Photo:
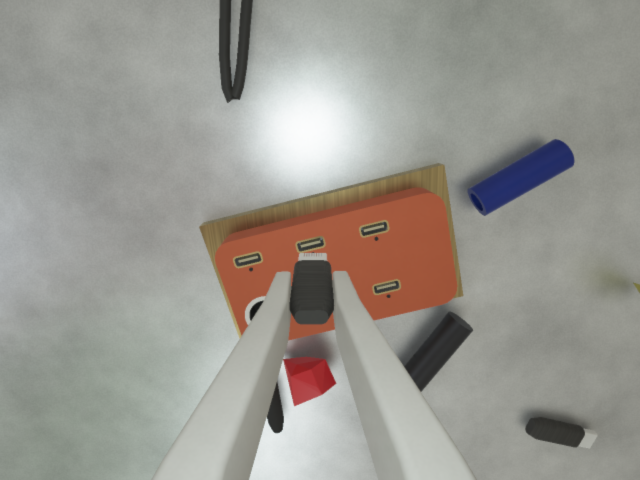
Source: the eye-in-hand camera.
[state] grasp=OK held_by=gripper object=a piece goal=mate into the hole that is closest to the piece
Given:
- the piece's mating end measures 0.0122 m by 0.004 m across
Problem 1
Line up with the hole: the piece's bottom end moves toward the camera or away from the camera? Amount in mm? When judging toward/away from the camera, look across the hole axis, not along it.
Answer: 0 mm
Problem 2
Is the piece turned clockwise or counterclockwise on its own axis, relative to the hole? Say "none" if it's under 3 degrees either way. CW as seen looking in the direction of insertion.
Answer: Clockwise
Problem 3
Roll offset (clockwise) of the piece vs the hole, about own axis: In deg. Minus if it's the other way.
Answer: 14
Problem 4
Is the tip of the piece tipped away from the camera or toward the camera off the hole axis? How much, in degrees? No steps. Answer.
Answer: Toward, 6 degrees
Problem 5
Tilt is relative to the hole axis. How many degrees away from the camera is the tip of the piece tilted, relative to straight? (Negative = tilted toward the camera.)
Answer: -6°
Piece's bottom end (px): (312, 256)
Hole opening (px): (310, 244)
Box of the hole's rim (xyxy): [296, 237, 324, 251]
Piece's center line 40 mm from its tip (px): (311, 307)
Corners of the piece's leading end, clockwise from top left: (298, 252), (326, 252), (326, 261), (299, 261)
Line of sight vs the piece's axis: 25 degrees
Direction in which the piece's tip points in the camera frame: [-0.01, -0.39, 0.92]
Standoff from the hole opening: 17 mm
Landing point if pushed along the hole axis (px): (312, 244)
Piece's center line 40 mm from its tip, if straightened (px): (313, 297)
